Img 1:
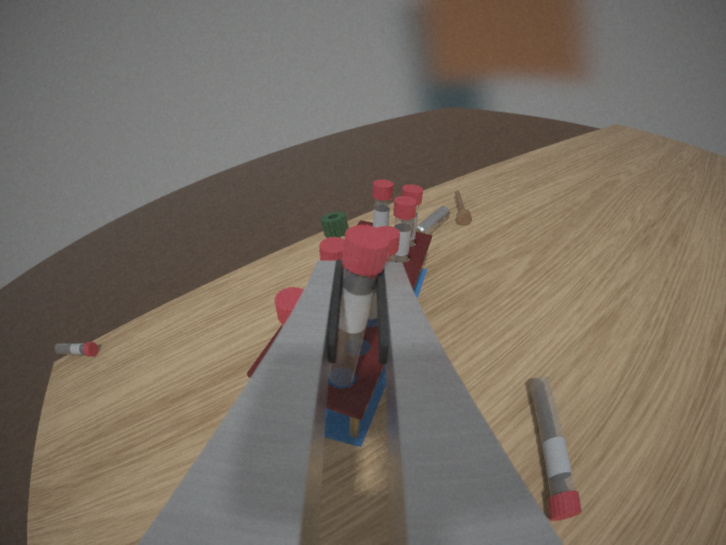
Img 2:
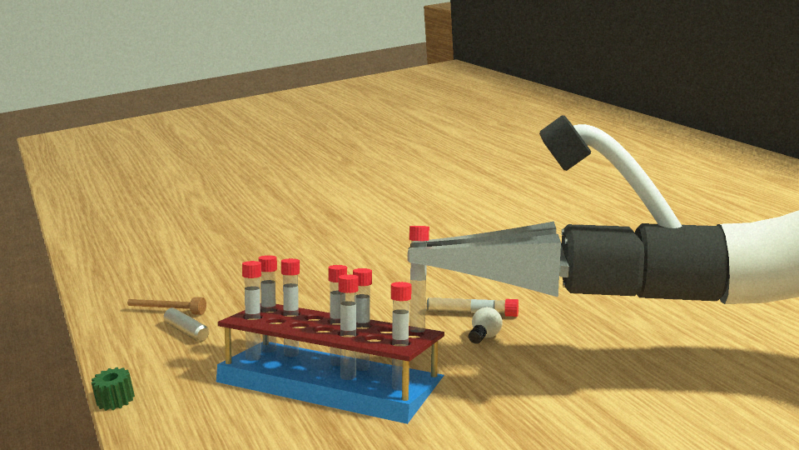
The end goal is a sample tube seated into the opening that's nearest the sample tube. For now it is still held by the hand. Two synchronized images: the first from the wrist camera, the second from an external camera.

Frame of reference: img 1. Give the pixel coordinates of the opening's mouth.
(341, 374)
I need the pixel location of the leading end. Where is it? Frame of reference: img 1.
(340, 377)
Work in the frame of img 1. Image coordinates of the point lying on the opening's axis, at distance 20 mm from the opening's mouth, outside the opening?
(340, 350)
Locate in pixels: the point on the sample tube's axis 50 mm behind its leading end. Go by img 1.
(355, 303)
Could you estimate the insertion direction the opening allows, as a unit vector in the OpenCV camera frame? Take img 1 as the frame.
[-0.03, 0.79, 0.62]
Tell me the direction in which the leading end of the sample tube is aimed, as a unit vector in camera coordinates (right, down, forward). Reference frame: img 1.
[-0.16, 0.78, 0.60]
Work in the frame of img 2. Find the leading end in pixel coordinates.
(417, 331)
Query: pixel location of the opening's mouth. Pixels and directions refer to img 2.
(412, 334)
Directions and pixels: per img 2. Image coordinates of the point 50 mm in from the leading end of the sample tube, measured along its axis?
(418, 265)
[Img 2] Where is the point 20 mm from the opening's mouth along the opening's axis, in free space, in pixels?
(413, 309)
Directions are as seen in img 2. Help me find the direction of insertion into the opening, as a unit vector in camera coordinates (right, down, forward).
[-0.01, 0.98, 0.20]
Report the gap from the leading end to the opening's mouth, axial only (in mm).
2.7 mm
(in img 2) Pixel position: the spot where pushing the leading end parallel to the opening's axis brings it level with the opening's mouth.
(417, 334)
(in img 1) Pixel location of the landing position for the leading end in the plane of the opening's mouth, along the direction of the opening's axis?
(340, 380)
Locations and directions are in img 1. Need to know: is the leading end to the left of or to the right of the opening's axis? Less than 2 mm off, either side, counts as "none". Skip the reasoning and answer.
none
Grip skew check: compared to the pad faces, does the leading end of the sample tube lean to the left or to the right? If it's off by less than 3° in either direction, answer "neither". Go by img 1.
left
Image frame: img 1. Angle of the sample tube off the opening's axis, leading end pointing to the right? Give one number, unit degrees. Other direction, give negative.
-8
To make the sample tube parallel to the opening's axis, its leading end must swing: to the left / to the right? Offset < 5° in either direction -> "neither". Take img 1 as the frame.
right
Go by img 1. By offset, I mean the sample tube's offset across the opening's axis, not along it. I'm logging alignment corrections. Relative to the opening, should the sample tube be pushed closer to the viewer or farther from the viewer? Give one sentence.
It should be pushed farther from the viewer.
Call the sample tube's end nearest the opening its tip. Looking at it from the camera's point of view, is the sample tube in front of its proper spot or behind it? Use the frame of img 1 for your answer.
front
